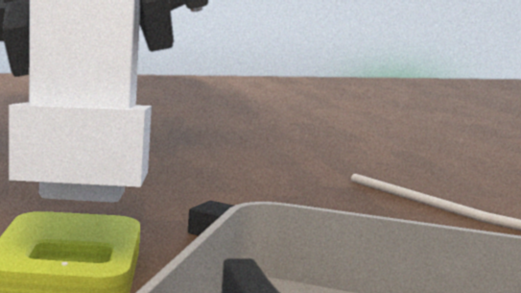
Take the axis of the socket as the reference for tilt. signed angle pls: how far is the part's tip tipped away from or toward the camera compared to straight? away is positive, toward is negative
-7°
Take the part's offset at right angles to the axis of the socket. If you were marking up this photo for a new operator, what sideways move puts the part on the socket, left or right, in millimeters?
Left, 3 mm
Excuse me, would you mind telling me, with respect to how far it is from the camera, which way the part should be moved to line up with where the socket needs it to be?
Farther from the camera
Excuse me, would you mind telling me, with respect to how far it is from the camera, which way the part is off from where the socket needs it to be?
Too near the camera
